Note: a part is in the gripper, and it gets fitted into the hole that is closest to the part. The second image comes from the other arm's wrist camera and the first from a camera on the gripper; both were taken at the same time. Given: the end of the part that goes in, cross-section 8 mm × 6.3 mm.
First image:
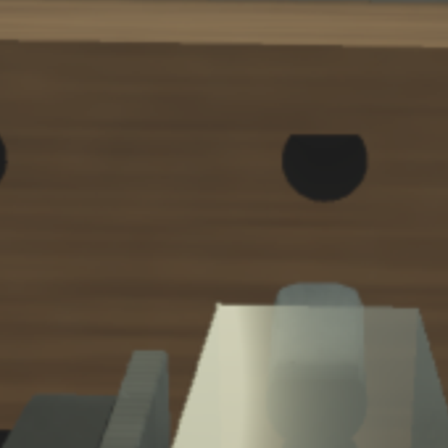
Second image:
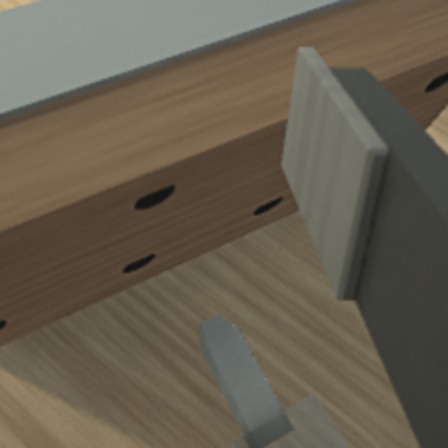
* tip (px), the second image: [209, 320]
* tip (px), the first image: [318, 295]
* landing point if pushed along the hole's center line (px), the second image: [150, 208]
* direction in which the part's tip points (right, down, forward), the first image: [0.01, -0.51, 0.86]
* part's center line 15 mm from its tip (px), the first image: [317, 369]
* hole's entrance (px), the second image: [155, 197]
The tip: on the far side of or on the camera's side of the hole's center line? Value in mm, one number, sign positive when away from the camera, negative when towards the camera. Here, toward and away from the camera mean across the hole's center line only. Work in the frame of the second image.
4.5
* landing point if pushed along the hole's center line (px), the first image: [319, 205]
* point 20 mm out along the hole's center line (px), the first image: [324, 230]
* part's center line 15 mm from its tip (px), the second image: [253, 403]
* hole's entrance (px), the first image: [324, 160]
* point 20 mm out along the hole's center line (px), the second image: [205, 291]
